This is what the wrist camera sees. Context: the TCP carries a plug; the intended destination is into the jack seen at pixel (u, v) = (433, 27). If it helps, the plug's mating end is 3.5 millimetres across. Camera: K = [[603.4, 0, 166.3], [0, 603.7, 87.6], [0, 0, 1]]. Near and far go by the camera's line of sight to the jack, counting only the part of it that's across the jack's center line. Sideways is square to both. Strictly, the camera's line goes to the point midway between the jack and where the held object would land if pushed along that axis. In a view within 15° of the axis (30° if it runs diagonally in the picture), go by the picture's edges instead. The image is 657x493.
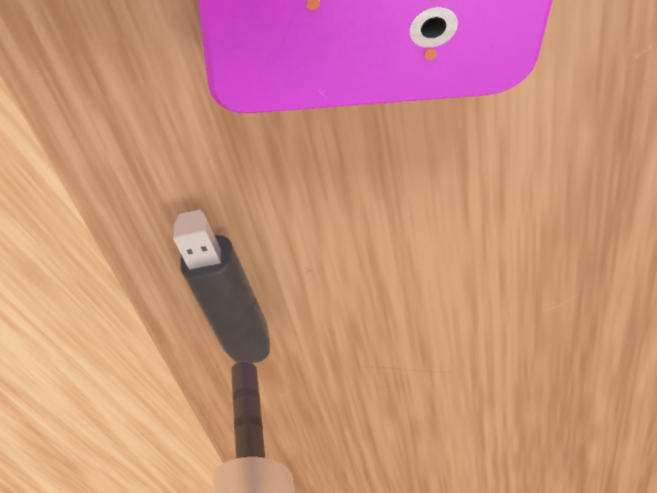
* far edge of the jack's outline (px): (434, 37)
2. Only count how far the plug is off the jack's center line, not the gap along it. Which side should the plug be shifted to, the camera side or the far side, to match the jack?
The camera side, 19 mm.
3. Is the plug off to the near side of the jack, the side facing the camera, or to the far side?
far
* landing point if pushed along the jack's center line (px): (232, 168)
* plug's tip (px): (243, 366)
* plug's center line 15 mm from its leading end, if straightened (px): (251, 490)
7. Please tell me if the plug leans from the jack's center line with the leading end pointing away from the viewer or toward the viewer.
away
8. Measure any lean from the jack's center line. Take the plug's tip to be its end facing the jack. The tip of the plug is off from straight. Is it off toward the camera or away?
away
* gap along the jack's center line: 39 mm
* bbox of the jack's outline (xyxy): [420, 16, 446, 38]
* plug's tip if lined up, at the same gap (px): (552, 213)
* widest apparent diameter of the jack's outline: 27 px
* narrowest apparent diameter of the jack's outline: 20 px
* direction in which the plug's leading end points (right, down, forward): [0.04, -0.53, 0.85]
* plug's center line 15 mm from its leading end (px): (252, 487)
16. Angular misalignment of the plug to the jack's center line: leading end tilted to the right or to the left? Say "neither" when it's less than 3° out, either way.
neither
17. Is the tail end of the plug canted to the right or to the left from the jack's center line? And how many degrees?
right, 2°
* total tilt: 3°
